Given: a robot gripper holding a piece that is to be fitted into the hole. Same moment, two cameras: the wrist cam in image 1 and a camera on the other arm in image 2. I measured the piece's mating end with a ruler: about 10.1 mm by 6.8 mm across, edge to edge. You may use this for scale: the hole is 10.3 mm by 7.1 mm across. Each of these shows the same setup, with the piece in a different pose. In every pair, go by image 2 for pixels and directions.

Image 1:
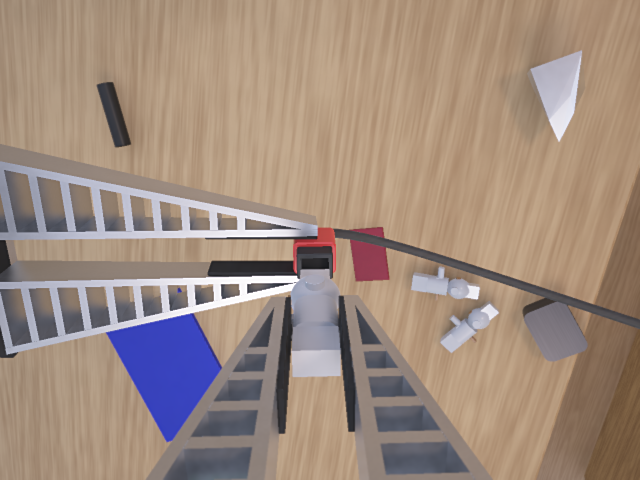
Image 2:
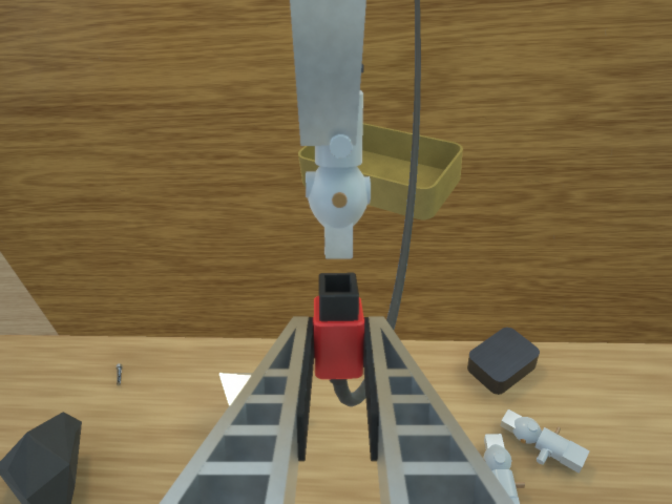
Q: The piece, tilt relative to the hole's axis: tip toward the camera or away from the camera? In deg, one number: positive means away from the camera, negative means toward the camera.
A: 0
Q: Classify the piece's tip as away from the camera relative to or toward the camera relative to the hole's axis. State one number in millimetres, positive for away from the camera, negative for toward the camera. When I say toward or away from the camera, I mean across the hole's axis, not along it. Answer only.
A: 0.0
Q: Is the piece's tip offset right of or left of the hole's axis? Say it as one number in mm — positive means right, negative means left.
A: 0.0
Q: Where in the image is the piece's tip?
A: (338, 251)
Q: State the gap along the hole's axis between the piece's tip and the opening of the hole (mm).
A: 9.4 mm

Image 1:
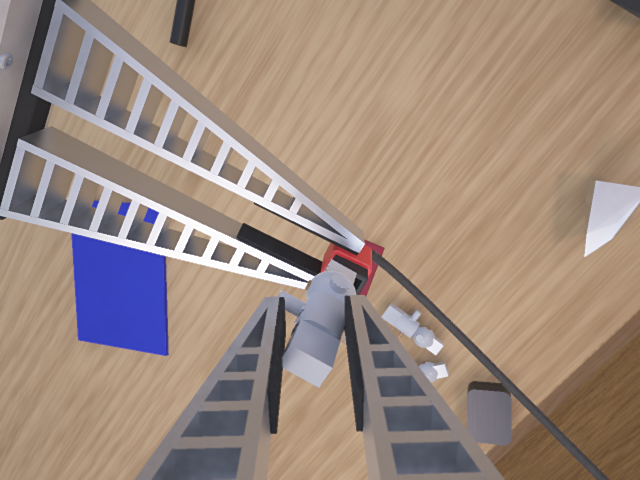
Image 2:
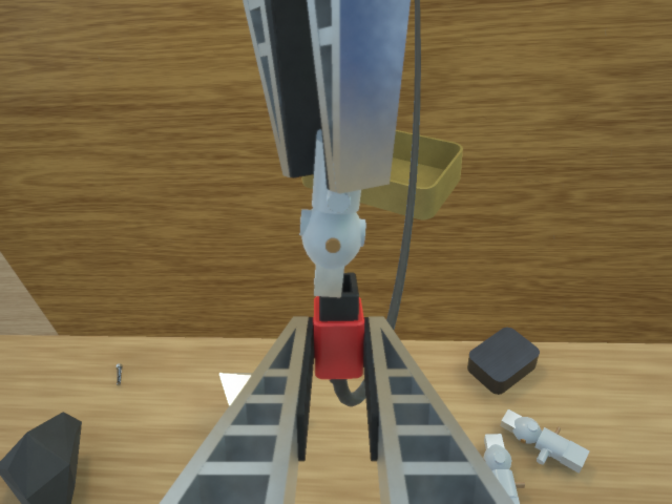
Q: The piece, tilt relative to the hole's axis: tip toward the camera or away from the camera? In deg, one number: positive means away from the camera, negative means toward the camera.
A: 5
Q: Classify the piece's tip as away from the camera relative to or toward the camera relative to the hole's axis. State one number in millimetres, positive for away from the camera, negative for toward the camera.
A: -3.5
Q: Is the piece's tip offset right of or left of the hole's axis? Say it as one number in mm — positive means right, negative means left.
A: -2.8
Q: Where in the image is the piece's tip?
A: (327, 286)
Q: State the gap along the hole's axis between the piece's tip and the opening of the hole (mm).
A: 0.9 mm

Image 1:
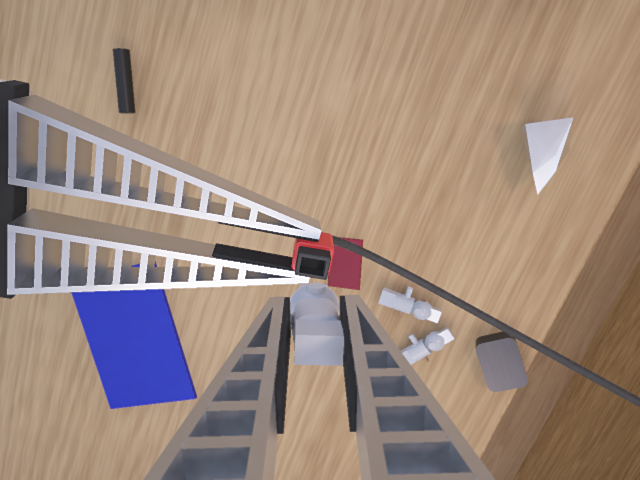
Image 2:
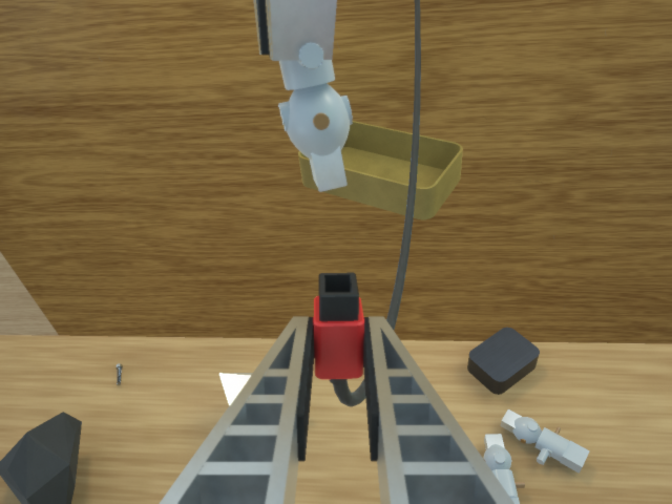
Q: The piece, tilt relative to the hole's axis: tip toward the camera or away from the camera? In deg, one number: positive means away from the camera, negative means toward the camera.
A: 1
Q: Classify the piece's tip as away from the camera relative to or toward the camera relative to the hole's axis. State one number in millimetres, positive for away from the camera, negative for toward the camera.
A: -0.5
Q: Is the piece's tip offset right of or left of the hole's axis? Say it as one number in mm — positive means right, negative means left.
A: -2.0
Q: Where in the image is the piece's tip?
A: (330, 183)
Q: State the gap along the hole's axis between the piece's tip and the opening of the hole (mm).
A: 27.5 mm

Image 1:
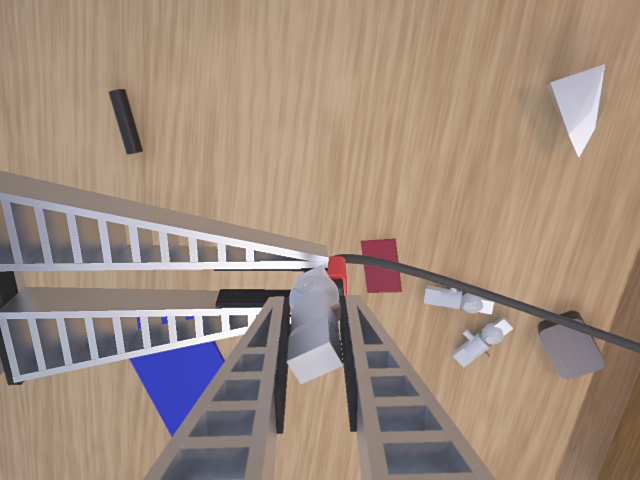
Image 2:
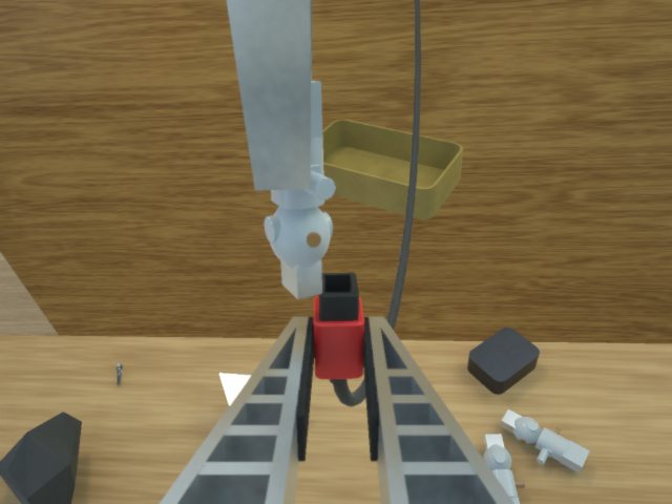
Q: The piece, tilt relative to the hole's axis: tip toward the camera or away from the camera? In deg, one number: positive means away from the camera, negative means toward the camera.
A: -2
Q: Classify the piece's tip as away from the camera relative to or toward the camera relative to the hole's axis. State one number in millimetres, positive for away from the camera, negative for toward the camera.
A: -3.8
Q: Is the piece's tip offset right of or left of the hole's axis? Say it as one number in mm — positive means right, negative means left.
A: -9.6
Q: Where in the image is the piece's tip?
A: (301, 289)
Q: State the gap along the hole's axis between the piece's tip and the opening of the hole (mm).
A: 0.3 mm
